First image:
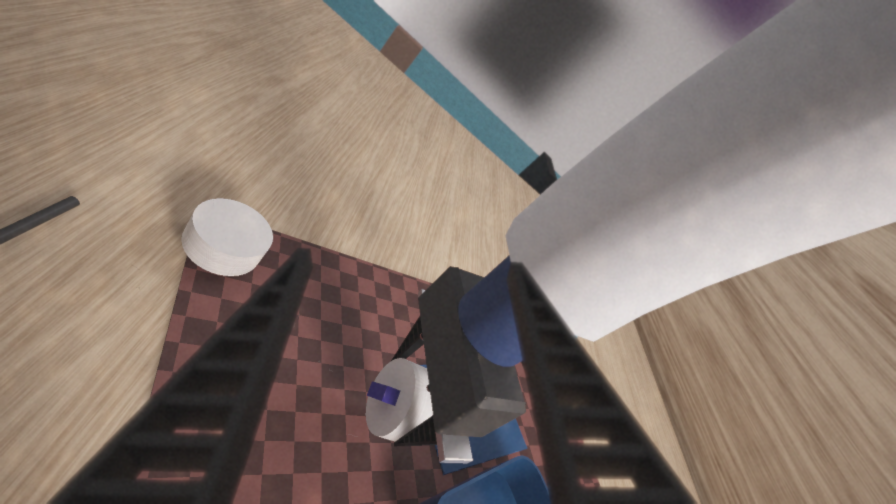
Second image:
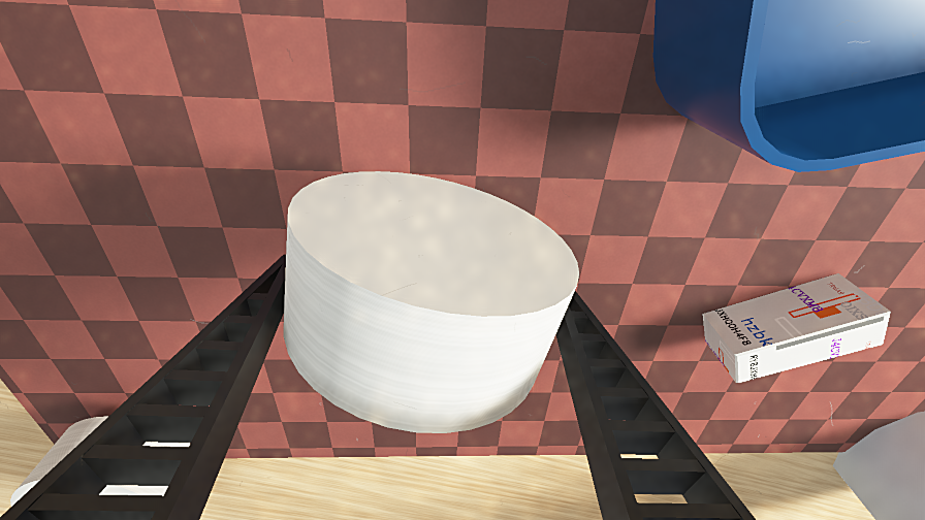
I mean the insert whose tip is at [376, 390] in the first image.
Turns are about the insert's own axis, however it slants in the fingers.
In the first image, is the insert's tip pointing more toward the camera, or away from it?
Toward
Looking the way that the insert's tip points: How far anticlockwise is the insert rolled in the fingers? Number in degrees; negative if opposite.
32
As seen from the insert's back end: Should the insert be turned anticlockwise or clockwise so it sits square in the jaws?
Clockwise
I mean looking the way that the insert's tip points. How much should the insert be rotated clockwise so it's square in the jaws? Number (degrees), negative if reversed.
32
